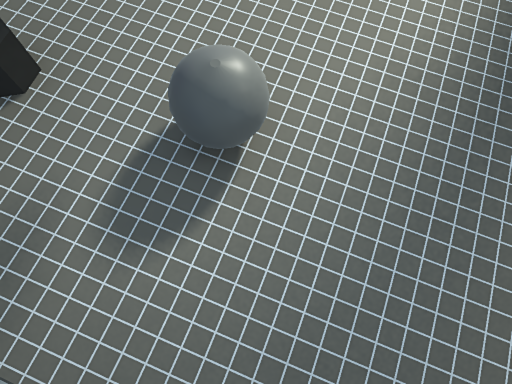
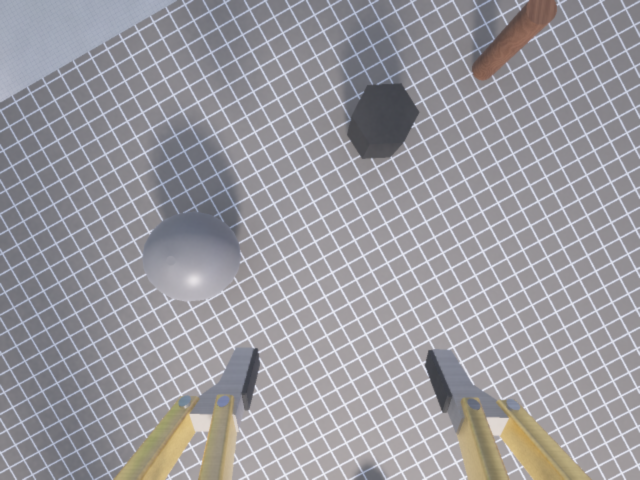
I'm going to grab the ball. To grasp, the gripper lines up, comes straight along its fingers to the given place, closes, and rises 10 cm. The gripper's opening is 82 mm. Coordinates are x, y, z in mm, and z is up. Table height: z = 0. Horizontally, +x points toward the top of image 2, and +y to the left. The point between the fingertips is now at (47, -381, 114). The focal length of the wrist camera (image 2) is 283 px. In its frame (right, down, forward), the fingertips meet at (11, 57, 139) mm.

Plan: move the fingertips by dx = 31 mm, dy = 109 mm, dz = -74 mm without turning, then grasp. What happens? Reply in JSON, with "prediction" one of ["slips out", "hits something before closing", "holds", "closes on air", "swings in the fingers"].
{"prediction": "holds"}

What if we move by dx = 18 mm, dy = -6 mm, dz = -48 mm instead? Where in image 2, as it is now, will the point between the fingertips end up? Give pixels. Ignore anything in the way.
(347, 297)

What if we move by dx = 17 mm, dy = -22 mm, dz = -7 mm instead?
(383, 318)
